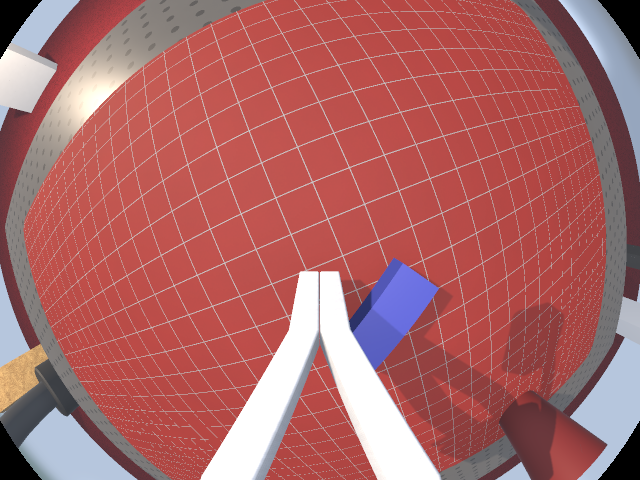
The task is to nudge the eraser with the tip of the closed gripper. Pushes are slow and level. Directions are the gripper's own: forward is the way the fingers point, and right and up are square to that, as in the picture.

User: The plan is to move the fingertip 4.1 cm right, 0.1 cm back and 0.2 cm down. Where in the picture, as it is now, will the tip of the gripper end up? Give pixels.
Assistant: [414, 284]

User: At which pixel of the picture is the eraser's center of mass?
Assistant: [380, 322]

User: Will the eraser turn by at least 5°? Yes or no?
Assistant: Yes

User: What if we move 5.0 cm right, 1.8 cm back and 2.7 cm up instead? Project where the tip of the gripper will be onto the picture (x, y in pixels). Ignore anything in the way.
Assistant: [478, 255]

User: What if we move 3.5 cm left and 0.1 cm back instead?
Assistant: [235, 281]

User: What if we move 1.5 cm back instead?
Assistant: [319, 312]

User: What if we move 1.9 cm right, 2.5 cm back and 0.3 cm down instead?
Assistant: [374, 337]

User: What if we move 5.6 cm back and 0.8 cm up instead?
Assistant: [322, 426]
